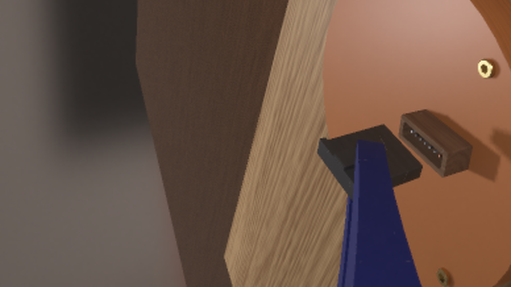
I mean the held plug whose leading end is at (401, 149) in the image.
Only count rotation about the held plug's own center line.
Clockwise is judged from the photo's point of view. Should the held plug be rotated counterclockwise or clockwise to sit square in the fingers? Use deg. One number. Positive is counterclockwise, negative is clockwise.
0
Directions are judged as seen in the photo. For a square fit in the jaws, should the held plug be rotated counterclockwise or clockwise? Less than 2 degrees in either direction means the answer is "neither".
neither
